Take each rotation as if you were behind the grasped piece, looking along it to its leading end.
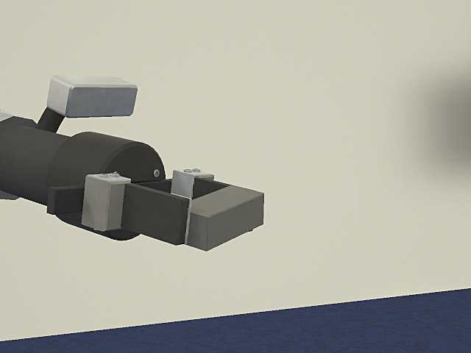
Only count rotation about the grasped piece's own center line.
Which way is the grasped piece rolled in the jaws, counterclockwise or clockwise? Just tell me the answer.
clockwise
